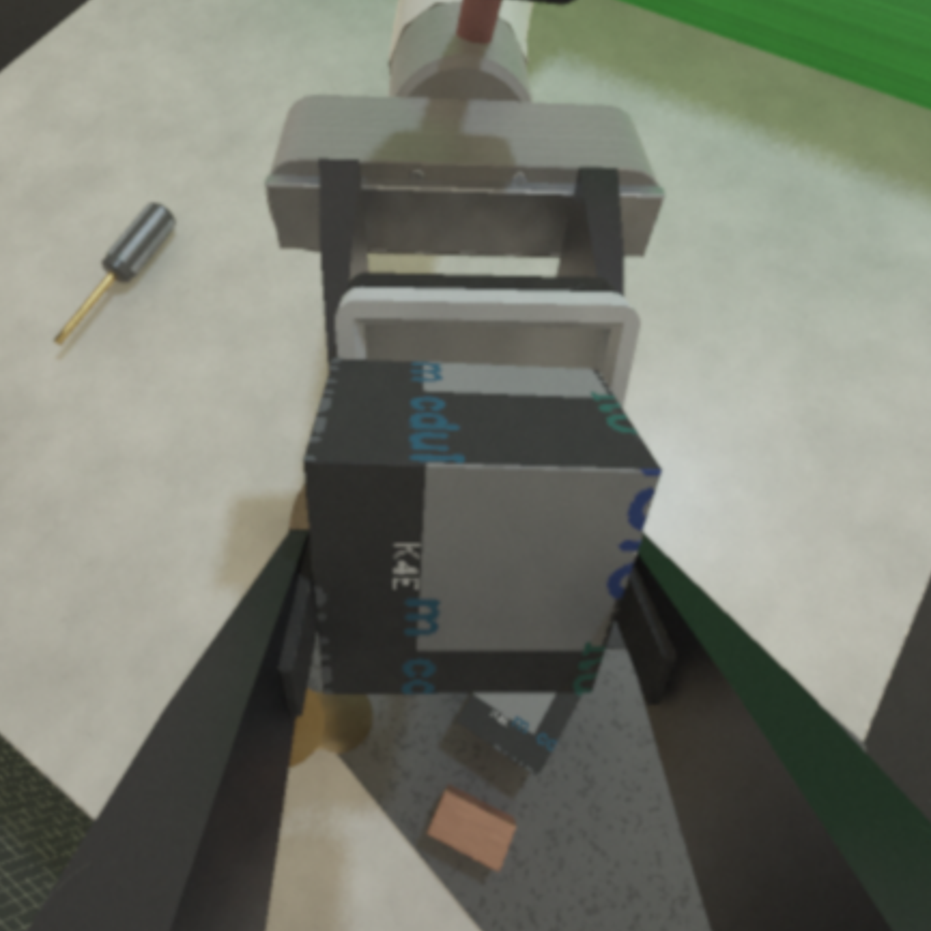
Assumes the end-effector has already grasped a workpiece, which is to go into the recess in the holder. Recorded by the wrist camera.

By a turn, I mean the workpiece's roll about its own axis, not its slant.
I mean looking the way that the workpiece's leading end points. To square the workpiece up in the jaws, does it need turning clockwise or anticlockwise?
Anticlockwise
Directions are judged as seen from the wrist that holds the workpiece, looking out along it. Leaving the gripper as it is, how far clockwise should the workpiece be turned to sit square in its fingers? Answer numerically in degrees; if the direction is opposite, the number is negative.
-2
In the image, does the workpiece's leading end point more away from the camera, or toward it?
Away
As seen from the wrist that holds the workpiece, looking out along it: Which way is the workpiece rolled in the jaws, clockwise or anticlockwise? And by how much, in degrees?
2 deg clockwise
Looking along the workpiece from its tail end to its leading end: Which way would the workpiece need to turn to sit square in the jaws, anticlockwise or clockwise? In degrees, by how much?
2 deg anticlockwise
